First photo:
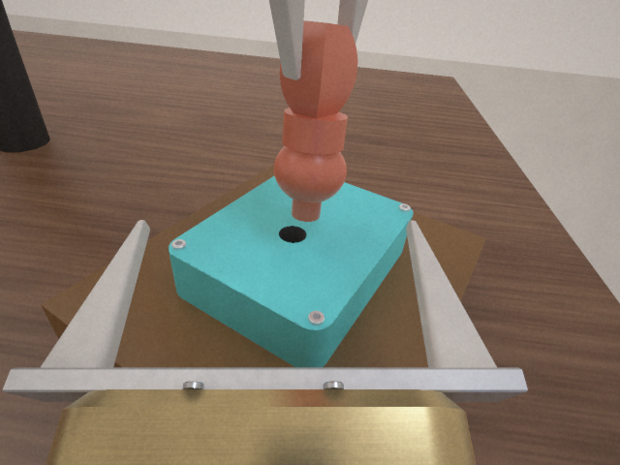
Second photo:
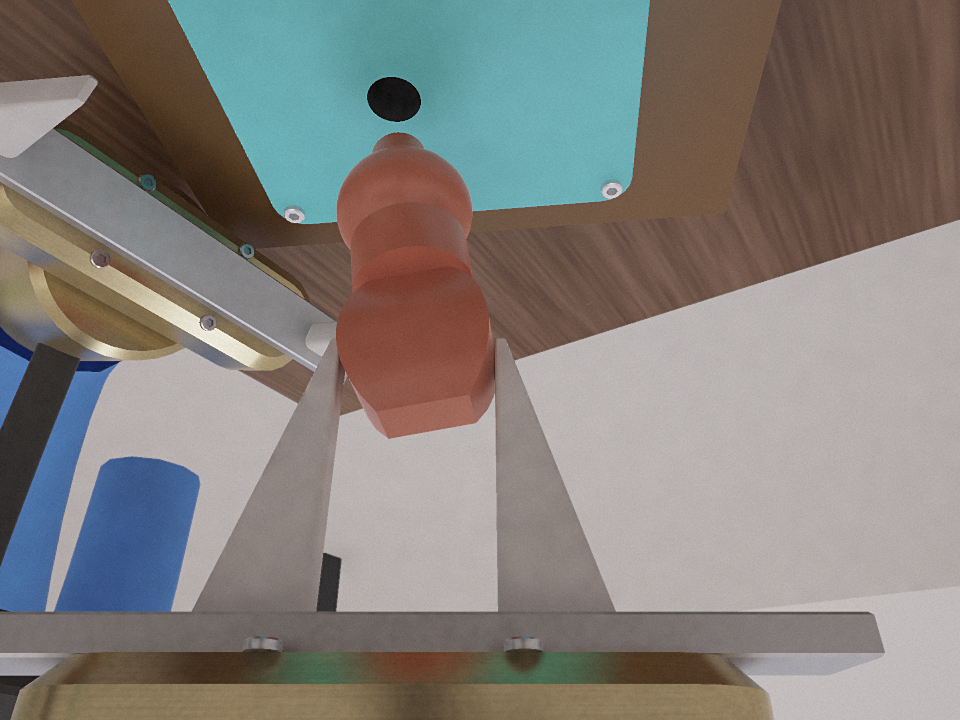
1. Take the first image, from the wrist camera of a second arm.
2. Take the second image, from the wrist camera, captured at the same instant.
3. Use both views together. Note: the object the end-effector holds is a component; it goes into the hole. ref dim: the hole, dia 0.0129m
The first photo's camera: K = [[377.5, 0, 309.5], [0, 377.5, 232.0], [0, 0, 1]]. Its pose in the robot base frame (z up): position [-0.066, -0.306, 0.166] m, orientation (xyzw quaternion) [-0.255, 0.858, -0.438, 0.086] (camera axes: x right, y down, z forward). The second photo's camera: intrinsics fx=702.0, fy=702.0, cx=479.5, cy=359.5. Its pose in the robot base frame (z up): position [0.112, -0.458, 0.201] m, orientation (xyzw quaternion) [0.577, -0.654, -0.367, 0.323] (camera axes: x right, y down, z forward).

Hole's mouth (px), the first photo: (292, 234)
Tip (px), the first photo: (305, 215)
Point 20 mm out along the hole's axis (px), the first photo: (294, 197)
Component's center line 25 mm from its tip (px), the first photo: (311, 160)
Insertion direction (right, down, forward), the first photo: [-0.07, 0.79, 0.60]
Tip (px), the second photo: (398, 153)
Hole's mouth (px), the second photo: (394, 100)
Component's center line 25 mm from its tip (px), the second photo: (406, 226)
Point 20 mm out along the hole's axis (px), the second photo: (388, 158)
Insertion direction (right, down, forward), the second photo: [0.00, -0.85, 0.52]
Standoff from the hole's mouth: 1.24 cm
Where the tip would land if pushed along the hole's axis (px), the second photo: (401, 118)
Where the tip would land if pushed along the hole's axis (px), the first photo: (303, 237)
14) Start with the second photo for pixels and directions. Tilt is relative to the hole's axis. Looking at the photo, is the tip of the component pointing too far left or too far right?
It's pointing too far left.
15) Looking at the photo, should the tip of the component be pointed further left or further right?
It should be pointed further right.
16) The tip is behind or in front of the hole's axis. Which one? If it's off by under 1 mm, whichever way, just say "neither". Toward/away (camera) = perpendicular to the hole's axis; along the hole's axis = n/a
Behind
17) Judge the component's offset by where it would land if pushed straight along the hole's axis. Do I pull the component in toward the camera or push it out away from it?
Pull it in toward the camera, 5.1 mm.
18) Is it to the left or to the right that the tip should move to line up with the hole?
Left
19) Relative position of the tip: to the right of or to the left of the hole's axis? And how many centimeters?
0.22 cm right
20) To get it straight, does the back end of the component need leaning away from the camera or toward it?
Away from the camera
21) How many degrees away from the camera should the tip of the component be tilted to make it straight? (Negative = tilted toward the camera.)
-6°
